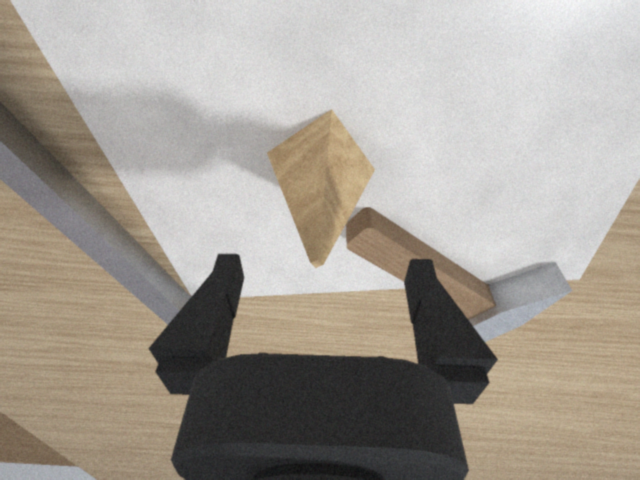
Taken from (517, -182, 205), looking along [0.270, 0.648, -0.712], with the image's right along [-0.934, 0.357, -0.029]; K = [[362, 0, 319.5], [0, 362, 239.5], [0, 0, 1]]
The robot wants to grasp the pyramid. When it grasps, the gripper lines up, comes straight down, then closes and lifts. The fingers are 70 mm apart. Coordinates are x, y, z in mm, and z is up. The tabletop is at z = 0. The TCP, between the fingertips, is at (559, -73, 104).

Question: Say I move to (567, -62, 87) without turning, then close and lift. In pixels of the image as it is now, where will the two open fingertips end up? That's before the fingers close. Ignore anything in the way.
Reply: (245, 257) and (389, 261)

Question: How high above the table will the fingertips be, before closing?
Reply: 87 mm

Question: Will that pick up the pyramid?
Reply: Yes

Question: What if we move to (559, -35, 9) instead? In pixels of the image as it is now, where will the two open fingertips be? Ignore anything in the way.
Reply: (295, 196) and (398, 199)

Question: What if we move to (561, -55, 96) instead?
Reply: (261, 278) and (408, 282)
